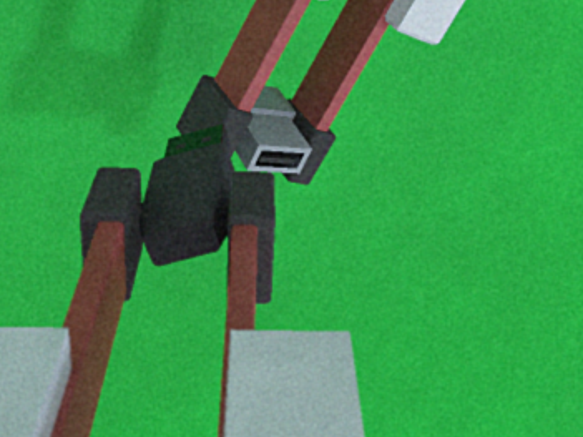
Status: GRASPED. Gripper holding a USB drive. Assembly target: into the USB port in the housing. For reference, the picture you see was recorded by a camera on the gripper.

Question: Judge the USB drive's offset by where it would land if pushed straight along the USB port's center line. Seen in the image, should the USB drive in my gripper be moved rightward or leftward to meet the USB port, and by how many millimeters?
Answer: Rightward, 12.6 mm
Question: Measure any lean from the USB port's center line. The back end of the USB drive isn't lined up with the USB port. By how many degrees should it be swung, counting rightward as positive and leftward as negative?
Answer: +15°
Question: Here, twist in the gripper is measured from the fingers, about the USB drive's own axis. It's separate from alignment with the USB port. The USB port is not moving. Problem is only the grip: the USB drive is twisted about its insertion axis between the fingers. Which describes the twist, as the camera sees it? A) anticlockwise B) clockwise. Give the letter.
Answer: A
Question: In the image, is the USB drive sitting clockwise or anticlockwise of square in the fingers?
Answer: anticlockwise
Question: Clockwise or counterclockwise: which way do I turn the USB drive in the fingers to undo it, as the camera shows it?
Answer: clockwise
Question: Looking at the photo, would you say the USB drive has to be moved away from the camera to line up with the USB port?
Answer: Yes
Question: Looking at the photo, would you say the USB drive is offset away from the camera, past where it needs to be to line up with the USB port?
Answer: No
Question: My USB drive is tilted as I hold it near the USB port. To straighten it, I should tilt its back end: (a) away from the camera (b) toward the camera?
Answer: a
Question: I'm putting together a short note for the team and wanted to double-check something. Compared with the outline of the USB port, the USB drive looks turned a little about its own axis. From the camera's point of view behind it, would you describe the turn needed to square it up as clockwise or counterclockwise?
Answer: Clockwise
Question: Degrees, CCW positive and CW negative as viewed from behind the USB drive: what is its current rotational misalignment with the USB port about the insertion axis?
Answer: 38°
